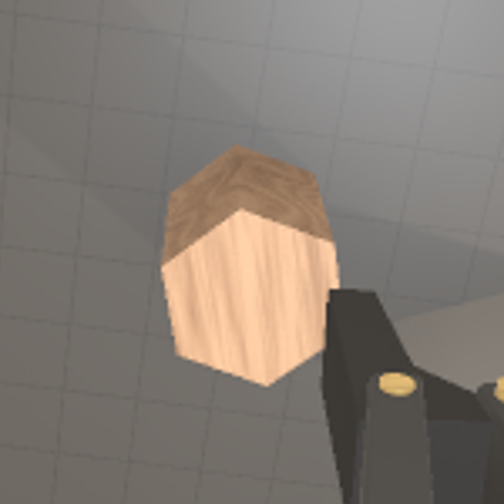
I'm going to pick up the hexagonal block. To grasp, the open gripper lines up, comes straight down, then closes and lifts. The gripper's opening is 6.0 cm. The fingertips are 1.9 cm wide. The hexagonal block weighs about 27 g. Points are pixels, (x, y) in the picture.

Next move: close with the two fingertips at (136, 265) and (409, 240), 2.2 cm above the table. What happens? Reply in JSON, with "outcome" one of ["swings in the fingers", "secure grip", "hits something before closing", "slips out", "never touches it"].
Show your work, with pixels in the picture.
Way in: clear.
The fingers overlap it by 2.0 cm from their tips.
Width at the pads: 3.4 cm
Once gripped, the pads press on it head-on.
Weight: about 27 g
Center of mass: (250, 258), 0.2 cm horizontally from the middle of where it's gripped
The pads can hold that.
Answer: {"outcome": "secure grip"}
